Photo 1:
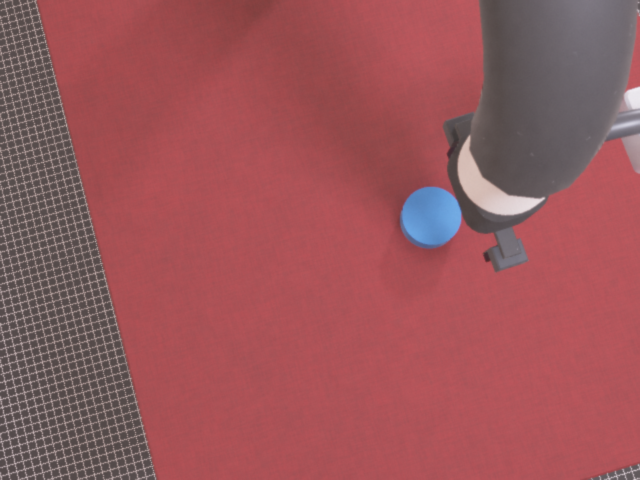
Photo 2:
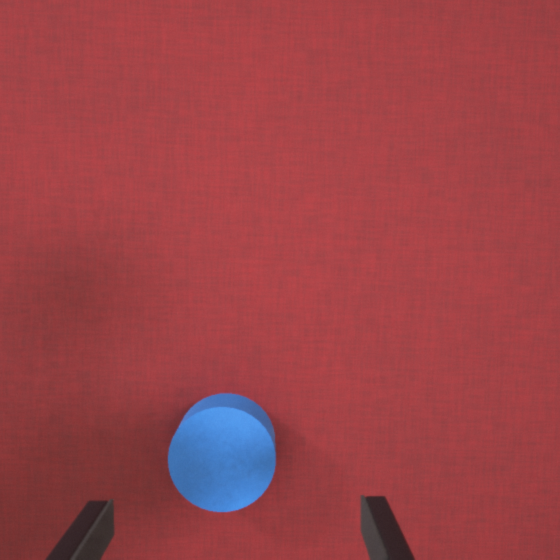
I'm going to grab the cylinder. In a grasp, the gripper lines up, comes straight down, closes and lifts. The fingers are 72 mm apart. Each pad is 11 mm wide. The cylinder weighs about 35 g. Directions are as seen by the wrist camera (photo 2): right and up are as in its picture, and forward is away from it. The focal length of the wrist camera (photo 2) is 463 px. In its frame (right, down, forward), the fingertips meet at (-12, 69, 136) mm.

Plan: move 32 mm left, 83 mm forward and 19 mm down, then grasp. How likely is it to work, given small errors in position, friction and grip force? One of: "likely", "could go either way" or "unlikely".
unlikely

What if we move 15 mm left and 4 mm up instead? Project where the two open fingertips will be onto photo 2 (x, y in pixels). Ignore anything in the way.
(62, 501) and (309, 497)

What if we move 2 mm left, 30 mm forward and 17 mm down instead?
(139, 520) and (341, 517)
